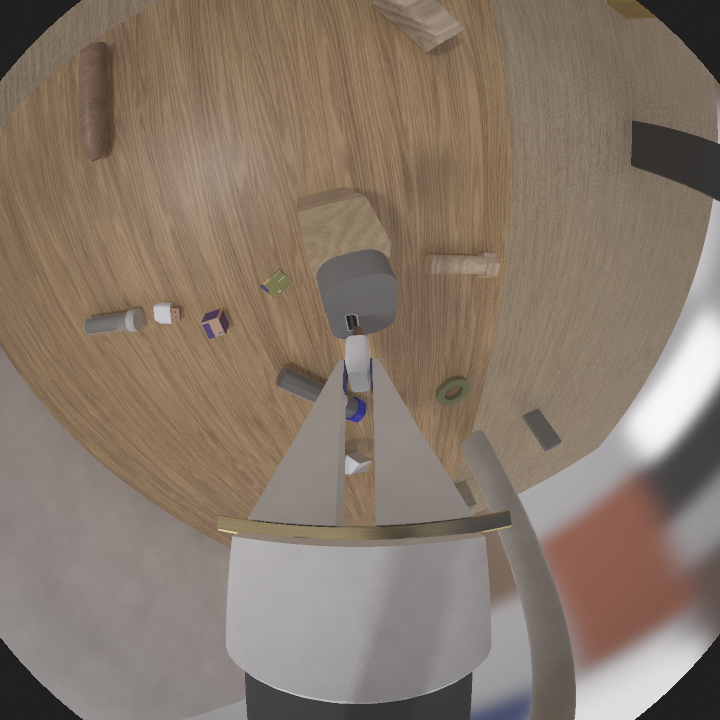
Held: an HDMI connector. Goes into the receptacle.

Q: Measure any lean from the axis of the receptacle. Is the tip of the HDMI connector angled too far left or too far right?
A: Too far right
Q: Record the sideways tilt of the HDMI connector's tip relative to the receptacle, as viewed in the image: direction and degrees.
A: Right, 12°
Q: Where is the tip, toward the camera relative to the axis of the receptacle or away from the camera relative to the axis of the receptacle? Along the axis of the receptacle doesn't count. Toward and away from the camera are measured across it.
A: toward
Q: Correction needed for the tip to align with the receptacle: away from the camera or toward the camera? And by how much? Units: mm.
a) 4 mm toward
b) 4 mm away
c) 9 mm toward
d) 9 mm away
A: b
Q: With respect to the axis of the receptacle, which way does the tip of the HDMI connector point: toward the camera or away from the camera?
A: away
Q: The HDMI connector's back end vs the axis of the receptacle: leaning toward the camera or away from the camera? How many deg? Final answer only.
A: toward, 17°
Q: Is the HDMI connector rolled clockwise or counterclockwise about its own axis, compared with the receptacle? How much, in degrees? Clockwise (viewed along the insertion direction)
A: counterclockwise, 1°
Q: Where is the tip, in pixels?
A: (359, 335)
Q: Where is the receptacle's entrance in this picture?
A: (352, 322)
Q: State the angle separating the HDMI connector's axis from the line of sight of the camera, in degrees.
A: 46°
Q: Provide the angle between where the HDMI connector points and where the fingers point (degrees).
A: 0°
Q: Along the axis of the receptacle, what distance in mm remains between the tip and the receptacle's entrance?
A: 11 mm
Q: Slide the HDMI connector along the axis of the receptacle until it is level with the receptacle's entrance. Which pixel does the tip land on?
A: (353, 317)
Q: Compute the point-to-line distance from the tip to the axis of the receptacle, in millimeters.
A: 5 mm
